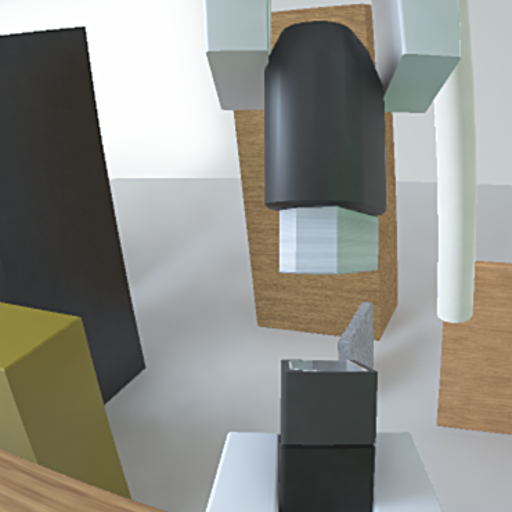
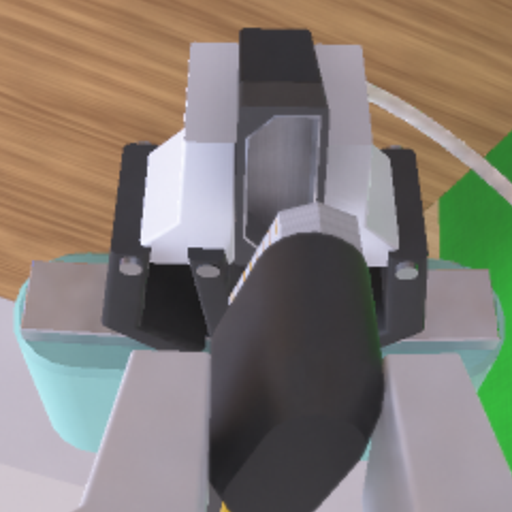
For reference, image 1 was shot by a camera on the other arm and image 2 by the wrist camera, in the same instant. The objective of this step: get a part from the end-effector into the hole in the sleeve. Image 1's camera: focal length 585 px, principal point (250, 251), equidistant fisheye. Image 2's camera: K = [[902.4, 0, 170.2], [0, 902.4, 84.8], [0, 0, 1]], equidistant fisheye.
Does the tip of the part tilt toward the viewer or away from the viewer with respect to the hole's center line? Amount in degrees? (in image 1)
away, 6.8°
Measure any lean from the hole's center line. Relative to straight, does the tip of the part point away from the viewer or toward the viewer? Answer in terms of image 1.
away
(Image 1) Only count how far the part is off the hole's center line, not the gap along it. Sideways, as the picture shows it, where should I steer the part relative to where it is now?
Further left
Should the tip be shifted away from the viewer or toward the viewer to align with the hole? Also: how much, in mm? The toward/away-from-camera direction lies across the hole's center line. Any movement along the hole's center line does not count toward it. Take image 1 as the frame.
away, 4 mm
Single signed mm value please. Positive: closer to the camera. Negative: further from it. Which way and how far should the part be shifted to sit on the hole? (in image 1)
-4
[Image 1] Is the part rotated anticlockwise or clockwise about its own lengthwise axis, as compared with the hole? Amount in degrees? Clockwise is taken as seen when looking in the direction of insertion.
clockwise, 22.9°
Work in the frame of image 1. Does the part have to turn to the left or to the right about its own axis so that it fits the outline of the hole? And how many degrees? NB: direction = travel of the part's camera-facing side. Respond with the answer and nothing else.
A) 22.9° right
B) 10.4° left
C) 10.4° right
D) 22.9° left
A
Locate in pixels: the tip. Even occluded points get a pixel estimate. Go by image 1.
(329, 271)
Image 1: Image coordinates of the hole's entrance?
(323, 365)
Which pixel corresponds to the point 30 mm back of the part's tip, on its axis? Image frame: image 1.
(328, 85)
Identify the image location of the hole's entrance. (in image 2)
(280, 190)
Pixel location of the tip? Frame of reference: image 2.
(285, 266)
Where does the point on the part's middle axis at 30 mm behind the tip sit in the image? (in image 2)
(291, 426)
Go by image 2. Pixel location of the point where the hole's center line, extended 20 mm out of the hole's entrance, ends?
(285, 257)
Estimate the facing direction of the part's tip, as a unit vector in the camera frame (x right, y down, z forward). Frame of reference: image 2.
[0.08, -0.46, 0.89]
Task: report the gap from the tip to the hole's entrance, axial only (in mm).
15 mm
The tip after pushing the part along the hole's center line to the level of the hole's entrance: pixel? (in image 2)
(282, 215)
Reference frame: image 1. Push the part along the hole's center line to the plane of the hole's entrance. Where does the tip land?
(328, 367)
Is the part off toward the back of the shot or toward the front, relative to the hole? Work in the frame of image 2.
Toward the back
